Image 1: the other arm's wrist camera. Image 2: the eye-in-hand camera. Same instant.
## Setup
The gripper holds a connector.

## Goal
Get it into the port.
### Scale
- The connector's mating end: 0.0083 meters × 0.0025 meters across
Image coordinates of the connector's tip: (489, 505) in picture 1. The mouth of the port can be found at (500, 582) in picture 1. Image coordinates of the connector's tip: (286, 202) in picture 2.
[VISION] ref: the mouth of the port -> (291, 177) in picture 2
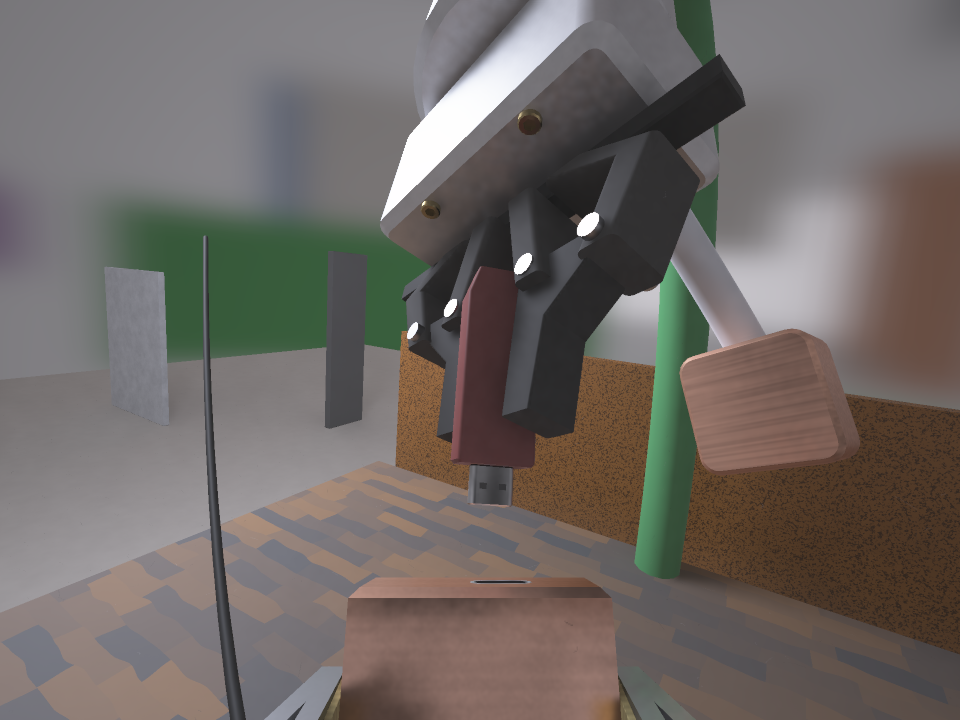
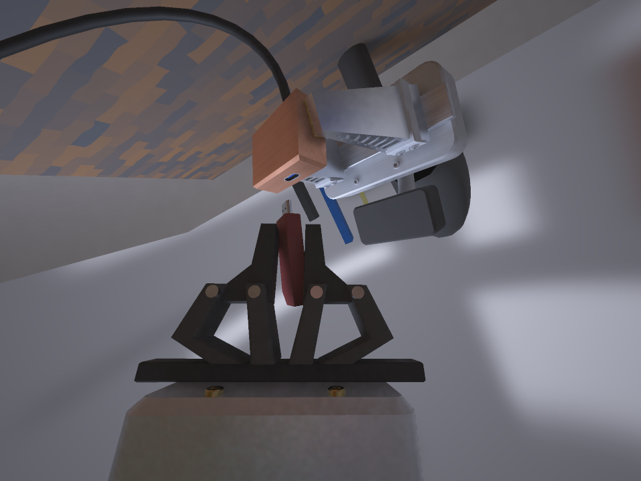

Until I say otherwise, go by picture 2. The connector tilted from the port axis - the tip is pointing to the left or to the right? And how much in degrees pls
Left, 3 deg

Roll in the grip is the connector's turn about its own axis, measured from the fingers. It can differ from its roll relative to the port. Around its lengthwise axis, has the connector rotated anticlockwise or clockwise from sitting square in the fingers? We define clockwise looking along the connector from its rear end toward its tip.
Clockwise

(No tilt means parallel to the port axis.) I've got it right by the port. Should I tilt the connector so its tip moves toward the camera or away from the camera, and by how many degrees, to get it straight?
Tip toward the camera, 2°

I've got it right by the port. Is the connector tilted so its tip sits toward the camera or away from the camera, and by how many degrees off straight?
Tip away from the camera, 2°

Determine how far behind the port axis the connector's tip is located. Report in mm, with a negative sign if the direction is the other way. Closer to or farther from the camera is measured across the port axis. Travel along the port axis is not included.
0

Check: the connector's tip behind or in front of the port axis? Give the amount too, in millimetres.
0 mm

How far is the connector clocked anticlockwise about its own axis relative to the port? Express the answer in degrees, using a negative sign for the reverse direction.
15

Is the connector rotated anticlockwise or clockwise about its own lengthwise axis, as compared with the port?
Anticlockwise
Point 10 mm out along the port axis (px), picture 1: (499, 518)
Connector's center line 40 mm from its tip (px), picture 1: (500, 299)
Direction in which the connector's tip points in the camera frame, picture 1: [-0.06, 0.96, -0.28]
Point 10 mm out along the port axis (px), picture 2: (292, 198)
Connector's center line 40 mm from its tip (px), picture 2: (294, 291)
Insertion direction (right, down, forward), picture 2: [-0.05, -0.99, 0.13]
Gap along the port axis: 12 mm
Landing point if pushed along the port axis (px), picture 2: (285, 177)
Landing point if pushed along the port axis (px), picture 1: (490, 580)
